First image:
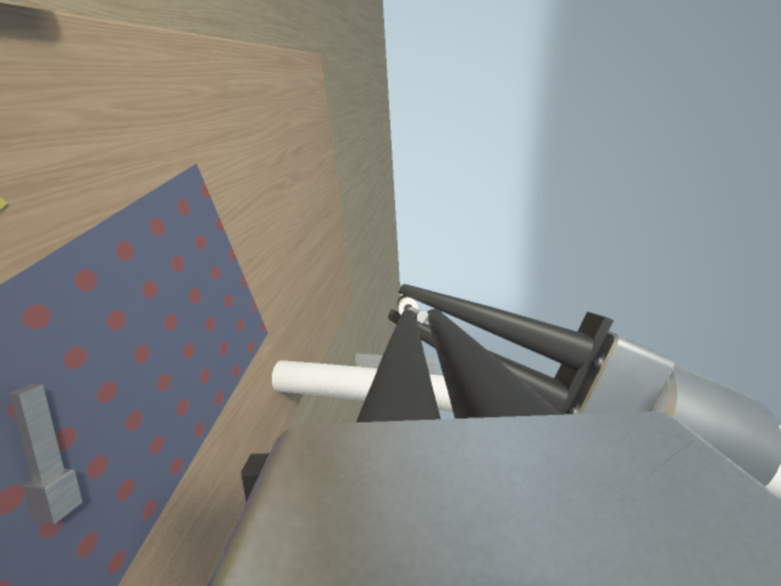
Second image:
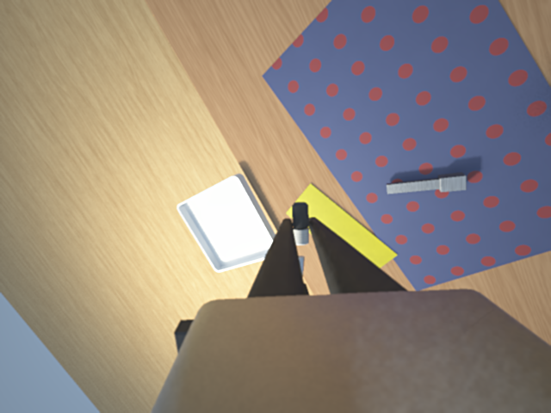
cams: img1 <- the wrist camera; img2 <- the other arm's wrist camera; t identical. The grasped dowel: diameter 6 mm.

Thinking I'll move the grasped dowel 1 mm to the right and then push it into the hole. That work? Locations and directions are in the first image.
Not yet. That move goes the wrong way. Swing the grasped dowel's rear end 6° to the left and 4° toward the bottom of the picture, pivoting on its tip. Move the grasped dowel 1 mm to the left. Then slide it straight in.
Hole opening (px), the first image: (408, 309)
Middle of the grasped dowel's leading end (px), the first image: (411, 311)
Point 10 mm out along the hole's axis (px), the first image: (409, 311)
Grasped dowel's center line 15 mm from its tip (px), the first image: (416, 314)
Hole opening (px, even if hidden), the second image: (300, 242)
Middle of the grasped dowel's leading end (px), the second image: (300, 256)
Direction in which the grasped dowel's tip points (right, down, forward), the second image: [0.07, -0.99, -0.10]
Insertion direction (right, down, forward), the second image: [-0.03, -0.98, -0.17]
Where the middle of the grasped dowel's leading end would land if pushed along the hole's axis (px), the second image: (300, 243)
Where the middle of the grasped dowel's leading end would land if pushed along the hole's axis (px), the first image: (410, 309)
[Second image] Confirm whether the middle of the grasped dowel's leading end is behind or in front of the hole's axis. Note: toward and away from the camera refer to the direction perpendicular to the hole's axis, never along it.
In front
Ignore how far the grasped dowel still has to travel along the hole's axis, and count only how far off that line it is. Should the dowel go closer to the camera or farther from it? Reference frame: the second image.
Farther
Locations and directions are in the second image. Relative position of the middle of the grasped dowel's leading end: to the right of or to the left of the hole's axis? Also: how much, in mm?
0 mm
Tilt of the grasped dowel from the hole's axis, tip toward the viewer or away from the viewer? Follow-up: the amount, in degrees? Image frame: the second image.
Unclear from this view: somewhere between 14° toward and 16° away. A closer look or another angle would help.
